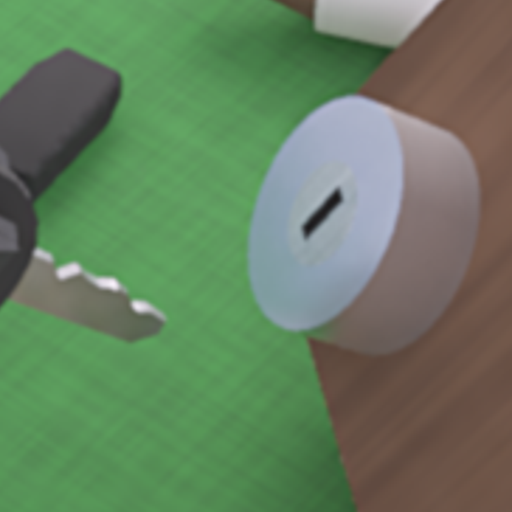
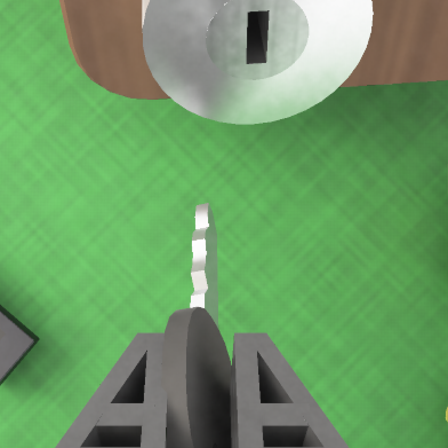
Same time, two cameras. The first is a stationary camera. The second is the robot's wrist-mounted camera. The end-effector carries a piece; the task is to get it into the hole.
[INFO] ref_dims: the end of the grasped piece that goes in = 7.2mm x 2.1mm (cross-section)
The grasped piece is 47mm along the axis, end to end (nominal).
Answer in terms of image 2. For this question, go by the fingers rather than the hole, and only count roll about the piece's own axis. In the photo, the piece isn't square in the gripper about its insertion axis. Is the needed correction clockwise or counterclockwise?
Clockwise
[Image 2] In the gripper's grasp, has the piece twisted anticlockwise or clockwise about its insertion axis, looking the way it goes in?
Anticlockwise
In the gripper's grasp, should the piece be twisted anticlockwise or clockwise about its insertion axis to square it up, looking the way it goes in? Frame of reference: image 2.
Clockwise
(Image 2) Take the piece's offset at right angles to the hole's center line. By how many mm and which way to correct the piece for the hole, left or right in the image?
10.5 mm right
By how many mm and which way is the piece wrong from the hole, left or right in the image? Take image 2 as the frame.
10.5 mm left
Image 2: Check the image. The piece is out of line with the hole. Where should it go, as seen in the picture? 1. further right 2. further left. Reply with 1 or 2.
1
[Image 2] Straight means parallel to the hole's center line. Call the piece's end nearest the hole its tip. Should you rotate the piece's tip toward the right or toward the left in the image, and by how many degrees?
Toward the left, 4°
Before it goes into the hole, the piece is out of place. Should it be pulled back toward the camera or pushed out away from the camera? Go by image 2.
Pulled back
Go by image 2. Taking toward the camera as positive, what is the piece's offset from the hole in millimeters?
-30.8 mm
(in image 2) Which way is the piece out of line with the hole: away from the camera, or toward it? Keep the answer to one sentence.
It is out of line away from the camera.
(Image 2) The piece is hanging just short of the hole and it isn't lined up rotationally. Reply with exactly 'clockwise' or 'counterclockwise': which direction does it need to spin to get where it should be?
clockwise
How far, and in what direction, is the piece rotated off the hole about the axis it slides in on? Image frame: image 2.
16 degrees counterclockwise
